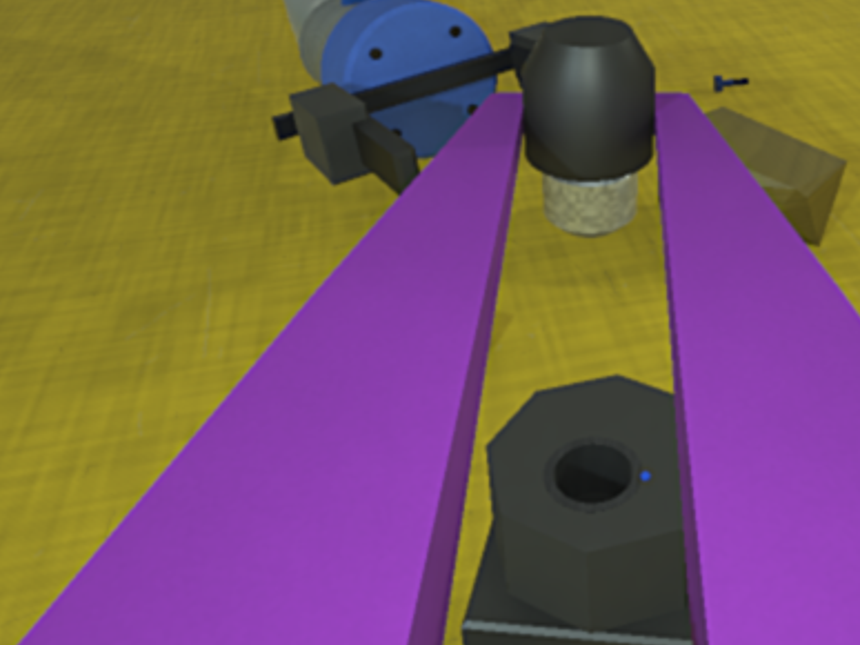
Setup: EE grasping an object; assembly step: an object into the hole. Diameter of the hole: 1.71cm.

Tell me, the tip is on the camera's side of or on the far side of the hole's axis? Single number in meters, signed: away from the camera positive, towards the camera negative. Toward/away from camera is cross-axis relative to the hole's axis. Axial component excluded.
-0.013
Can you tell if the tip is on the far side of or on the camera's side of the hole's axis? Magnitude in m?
Camera's side, 0.013 m
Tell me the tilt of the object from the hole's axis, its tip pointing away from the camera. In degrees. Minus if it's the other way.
0.7
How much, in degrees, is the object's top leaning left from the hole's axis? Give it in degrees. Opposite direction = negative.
-1.4
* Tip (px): (590, 219)
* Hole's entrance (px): (593, 473)
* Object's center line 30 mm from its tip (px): (588, 64)
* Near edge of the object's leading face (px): (591, 237)
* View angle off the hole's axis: 46.0 degrees
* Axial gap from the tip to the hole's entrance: 0.070 m
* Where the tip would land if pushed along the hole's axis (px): (601, 519)
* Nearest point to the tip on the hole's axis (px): (581, 185)
